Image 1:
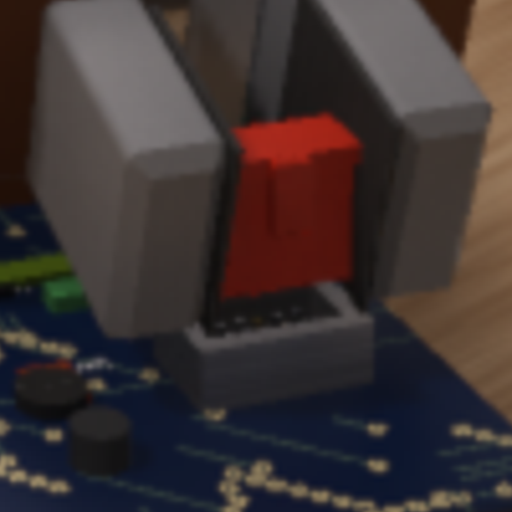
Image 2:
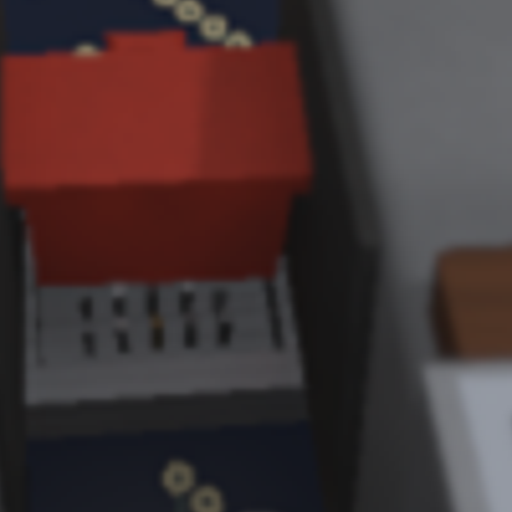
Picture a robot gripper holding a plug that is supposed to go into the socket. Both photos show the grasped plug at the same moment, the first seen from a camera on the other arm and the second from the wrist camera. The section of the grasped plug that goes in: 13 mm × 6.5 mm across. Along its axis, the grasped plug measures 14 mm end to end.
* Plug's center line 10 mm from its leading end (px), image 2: [151, 152]
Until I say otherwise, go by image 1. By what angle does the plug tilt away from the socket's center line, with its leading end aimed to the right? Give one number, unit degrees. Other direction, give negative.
0
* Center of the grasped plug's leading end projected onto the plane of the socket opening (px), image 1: [271, 319]
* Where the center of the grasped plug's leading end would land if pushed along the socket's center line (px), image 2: [151, 261]
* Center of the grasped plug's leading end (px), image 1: [271, 275]
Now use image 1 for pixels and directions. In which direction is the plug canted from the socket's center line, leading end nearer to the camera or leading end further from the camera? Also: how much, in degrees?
0°
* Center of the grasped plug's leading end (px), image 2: [151, 228]
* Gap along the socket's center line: 4.8 mm
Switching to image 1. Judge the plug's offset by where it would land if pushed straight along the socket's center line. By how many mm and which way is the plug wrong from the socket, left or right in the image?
0.8 mm right
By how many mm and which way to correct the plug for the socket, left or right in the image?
0.8 mm left
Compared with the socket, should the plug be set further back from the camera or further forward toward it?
Further back
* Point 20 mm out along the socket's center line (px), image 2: [155, 145]
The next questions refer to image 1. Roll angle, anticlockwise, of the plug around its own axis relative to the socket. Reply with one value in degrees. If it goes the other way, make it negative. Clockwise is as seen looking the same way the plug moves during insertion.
-2
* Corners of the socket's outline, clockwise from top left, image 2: [31, 243], [265, 226], [285, 349], [39, 366]
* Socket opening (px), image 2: [154, 295]
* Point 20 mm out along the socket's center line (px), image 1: [264, 124]
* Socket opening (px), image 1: [262, 309]
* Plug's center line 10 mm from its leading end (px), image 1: [273, 182]
